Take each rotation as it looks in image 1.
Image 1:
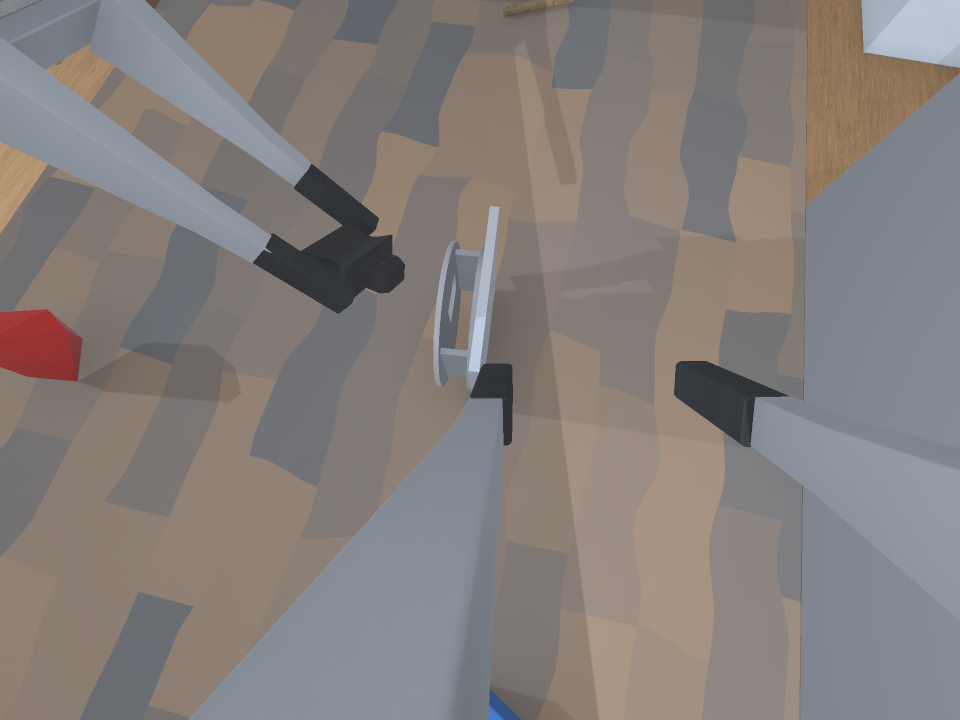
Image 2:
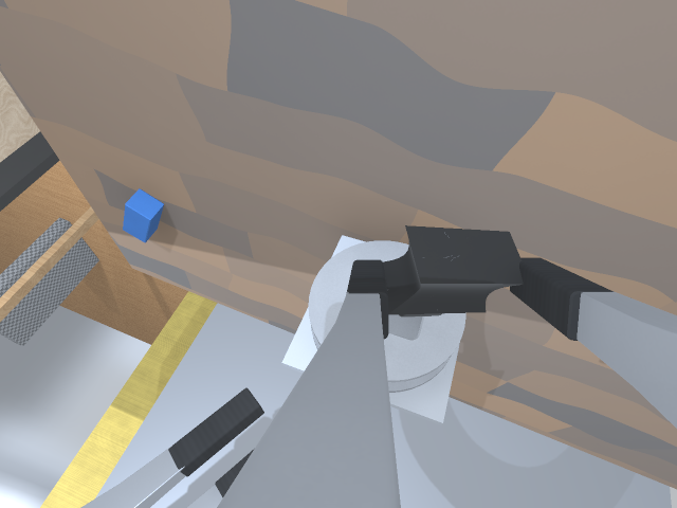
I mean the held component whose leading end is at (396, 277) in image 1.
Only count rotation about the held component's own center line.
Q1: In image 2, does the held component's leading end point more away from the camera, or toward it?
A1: away
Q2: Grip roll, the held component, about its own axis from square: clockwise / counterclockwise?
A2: clockwise
